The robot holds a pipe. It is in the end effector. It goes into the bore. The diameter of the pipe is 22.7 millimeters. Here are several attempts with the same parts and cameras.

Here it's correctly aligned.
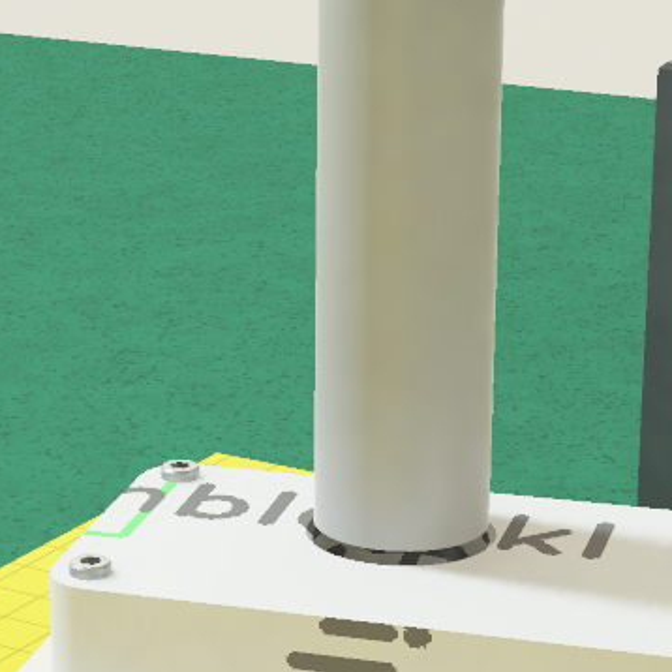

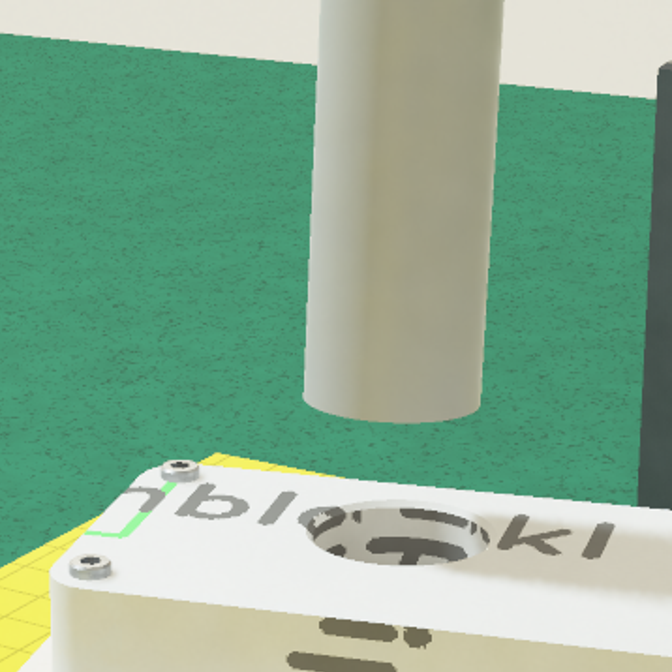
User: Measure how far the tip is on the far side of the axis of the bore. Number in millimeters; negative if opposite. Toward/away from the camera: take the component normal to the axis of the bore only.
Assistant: +1.1
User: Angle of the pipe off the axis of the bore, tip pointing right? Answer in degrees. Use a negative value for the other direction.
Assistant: -2
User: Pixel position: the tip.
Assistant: [391, 400]

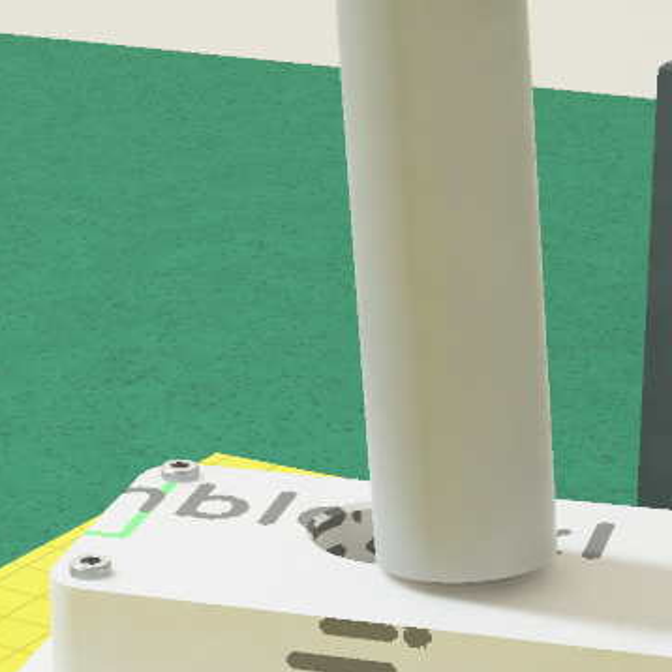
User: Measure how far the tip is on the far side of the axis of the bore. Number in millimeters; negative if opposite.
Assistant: -12.2
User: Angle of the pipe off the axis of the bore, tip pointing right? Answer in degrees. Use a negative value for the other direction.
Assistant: +5
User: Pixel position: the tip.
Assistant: [466, 553]

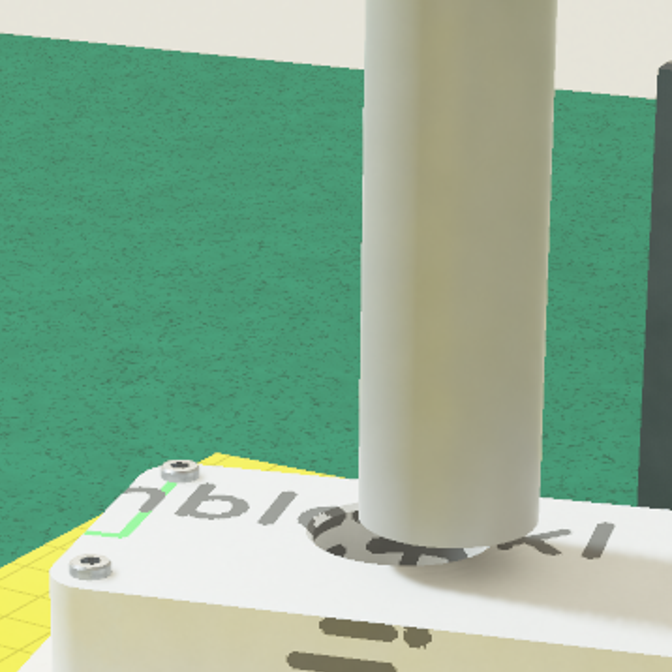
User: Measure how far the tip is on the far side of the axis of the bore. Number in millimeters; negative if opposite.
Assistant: -8.6
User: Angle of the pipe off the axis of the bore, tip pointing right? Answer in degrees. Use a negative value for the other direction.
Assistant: 0
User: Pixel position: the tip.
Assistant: [447, 516]

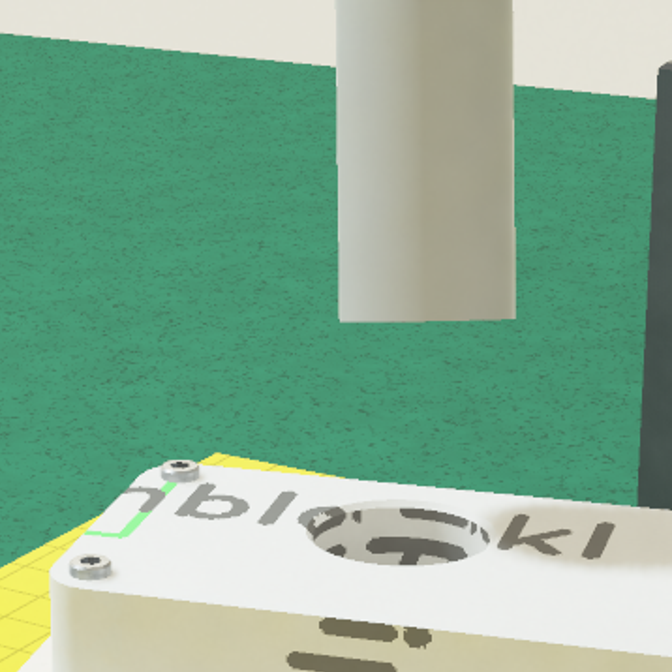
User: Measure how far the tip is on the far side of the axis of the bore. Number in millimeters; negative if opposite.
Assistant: +7.8
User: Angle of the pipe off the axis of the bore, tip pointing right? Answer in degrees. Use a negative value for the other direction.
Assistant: +2
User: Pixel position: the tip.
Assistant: [426, 320]

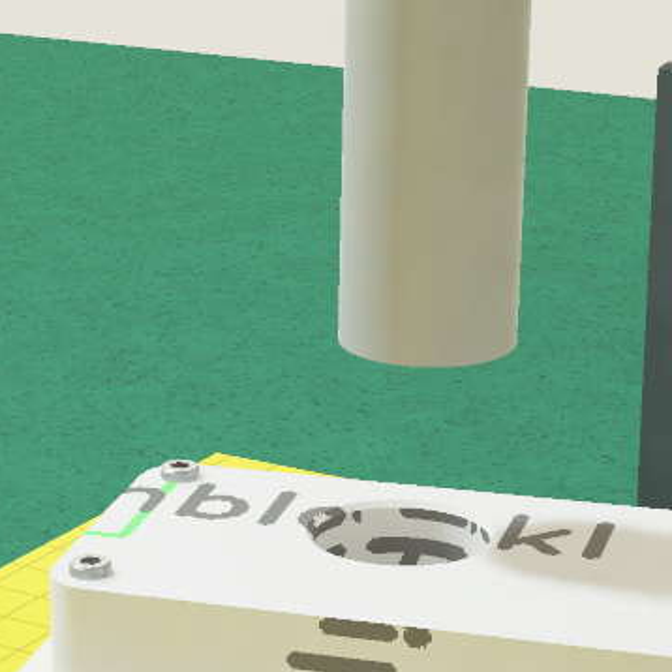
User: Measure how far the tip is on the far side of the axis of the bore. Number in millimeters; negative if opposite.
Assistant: +2.1
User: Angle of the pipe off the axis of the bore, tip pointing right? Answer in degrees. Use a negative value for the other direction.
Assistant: -1
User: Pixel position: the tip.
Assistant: [427, 339]

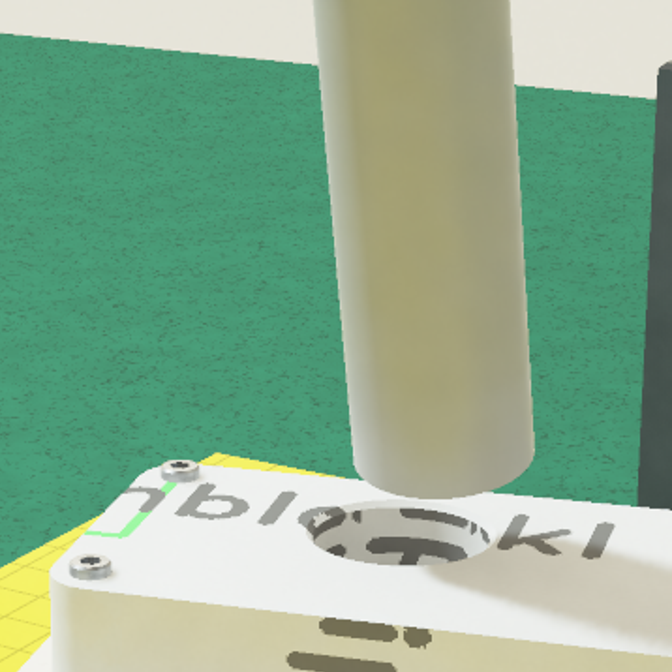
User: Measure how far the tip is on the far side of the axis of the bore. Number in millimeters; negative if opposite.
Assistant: -6.7
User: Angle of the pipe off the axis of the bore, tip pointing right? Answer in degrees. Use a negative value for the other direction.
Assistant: +5
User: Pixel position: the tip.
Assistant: [443, 454]

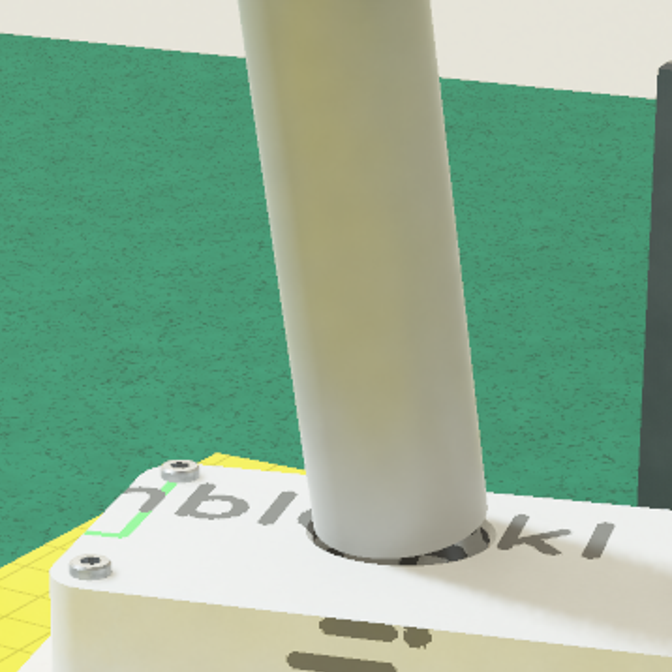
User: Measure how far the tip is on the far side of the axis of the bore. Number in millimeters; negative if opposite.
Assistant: 0.0
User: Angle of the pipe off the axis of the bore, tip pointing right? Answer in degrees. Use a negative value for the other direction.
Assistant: +7
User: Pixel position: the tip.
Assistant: [400, 514]
